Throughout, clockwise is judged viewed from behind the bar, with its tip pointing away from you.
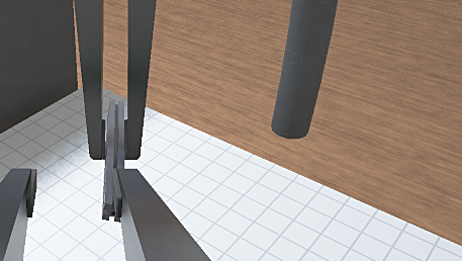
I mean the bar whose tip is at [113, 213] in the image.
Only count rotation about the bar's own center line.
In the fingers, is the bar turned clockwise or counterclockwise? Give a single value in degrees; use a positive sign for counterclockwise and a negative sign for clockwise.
10
